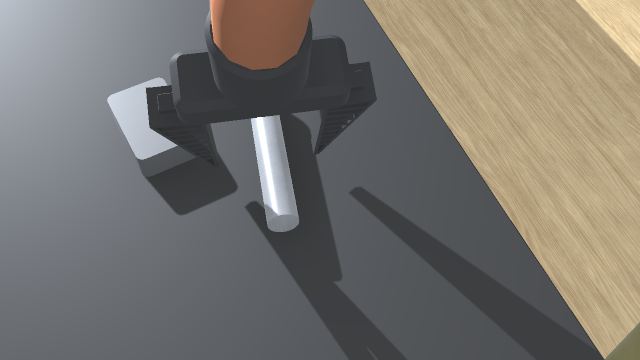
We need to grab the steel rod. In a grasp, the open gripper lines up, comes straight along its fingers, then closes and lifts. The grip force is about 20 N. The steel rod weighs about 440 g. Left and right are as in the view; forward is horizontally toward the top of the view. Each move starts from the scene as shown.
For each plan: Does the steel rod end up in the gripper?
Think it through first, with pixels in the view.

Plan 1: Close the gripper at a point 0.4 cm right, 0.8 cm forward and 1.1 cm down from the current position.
Open fingertips: [225, 161] and [317, 148]
Their height above the table: 0.7 cm
Way in: clear.
The fingers overlap it by 2.0 cm from their tips.
Width at the pads: 2.3 cm
Once gripped, the pads press on it head-on.
Weight: about 440 g
Center of mass: [271, 155]
The pads can hold that.
Answer: Yes.

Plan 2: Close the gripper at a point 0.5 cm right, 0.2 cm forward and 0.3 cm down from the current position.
Open fingertips: [224, 160] and [318, 148]
Their height above the table: 1.5 cm
Way in: clear.
The fingers overlap it by 1.1 cm from their tips.
Width at the pads: 2.3 cm
Once gripped, the pads press on it about 5° from head-on.
Weight: about 440 g
Center of mass: [271, 155]
The pads can hold that.
Answer: Yes.

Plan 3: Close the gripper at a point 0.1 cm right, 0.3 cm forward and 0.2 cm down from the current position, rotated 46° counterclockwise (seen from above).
Open fingertips: [238, 184] and [294, 123]
Their height above the table: 1.6 cm
Way in: clear.
The fingers overlap it by 1.0 cm from their tips.
They meet a corner or a slope.
That's too steep for friction to hold.
Answer: No.

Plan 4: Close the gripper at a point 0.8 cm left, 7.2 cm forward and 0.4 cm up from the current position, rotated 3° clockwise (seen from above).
Open fingertips: [215, 87] and [303, 79]
Their height above the table: 2.2 cm
Way in: clear.
The fingers overlap it by 0.4 cm from their tips.
They meet a corner or a slope.
That's too steep for friction to hold.
Answer: No.

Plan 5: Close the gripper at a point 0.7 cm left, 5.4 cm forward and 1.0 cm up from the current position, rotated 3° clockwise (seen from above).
Open fingertips: [213, 97] and [303, 89]
Their height above the table: 2.9 cm
Way in: clear.
Between the pads: nothing. They close 0.3 cm short of it.
Answer: No.
